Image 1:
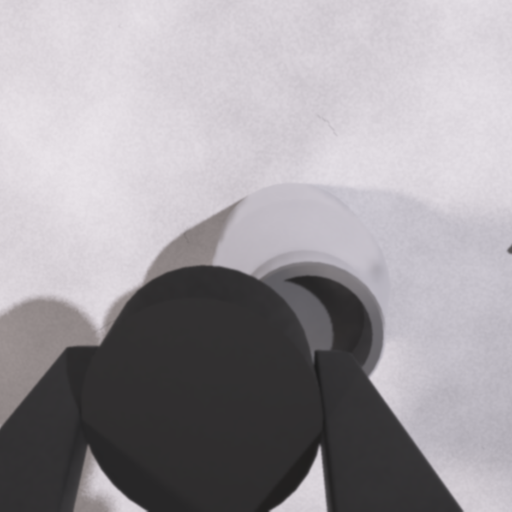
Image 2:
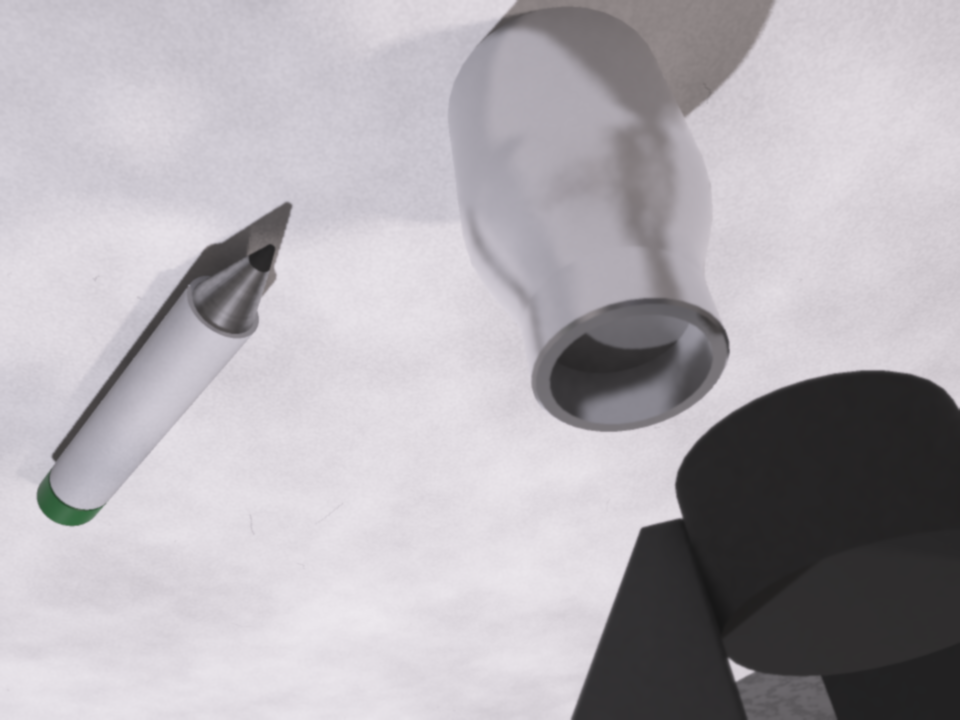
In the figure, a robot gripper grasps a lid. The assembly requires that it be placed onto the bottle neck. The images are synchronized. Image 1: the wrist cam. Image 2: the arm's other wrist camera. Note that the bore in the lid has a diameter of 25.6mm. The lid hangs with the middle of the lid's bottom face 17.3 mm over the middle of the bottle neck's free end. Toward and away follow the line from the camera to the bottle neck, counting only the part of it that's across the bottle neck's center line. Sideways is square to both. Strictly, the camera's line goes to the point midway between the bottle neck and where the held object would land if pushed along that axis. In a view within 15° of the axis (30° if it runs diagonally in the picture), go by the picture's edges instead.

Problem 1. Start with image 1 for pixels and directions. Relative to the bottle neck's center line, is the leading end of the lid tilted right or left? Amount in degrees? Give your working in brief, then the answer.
Leading end at [207, 363]
10 mm back along its center line: [202, 390]
If it were straight, that would be at [202, 390]
The difference has a component of 0.0 px right
At about 7.44 px/mm, that's 0.0 / 7.44 = 0.0 mm
Its rear end leans asin(0.0 / 10) = 0° that way
Answer: 0°
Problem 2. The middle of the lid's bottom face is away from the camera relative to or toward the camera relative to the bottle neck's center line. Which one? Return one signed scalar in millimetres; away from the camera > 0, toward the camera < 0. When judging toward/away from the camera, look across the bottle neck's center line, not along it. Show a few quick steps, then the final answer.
Image 1: leading end at [207, 363], bottle neck at [309, 334]
Image 2: leading end at [811, 460], bottle neck at [630, 373]
Let g be the gap along the axis, d the offset away from image 1's camera, and s the offset to the right in image 1
s ≈ -16.0 mm
In image 1 it looks 1.3 mm out along the axis: 0.32 g + 0.93 d + 0.19 s = 1.3
In image 2 it looks 14.3 mm out along the axis: 0.78 g - 0.63 d = 14.3
Solving: g = 17.3 mm, d = -1.3 mm
Answer: -1.3
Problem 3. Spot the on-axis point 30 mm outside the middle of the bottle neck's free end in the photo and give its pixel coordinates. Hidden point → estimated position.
[327, 411]
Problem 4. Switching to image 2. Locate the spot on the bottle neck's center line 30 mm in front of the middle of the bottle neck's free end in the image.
[695, 596]
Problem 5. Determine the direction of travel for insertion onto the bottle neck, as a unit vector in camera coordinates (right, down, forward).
[-0.09, -0.73, 0.67]
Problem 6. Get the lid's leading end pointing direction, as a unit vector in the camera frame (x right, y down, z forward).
[-0.09, -0.73, 0.67]
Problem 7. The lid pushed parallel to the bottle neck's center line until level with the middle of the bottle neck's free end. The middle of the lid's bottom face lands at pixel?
[760, 344]
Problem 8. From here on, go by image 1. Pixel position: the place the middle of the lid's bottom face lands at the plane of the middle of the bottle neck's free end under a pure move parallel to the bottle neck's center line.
[213, 326]
